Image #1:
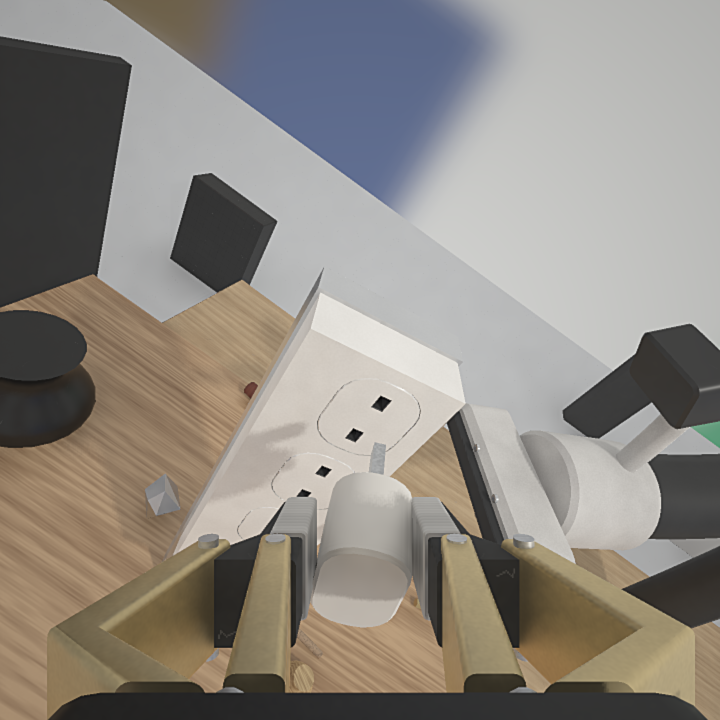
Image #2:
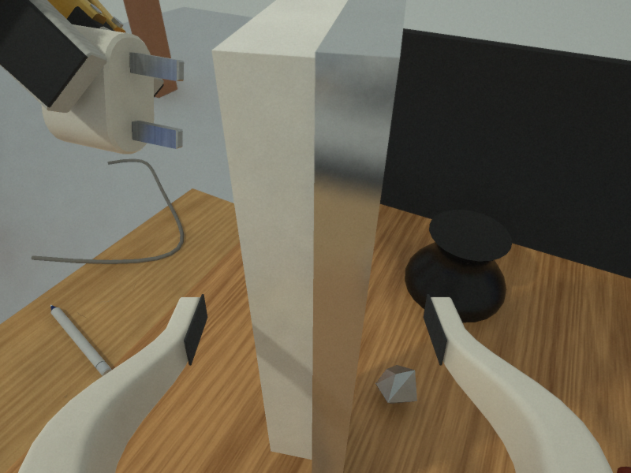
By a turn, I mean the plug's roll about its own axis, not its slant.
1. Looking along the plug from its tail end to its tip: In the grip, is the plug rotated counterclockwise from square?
no

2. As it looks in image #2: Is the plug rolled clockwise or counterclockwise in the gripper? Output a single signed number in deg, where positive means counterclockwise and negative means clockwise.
11

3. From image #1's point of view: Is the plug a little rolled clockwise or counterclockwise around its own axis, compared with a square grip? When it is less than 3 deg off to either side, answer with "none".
clockwise

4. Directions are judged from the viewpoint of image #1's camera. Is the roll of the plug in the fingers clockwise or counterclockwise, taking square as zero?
clockwise
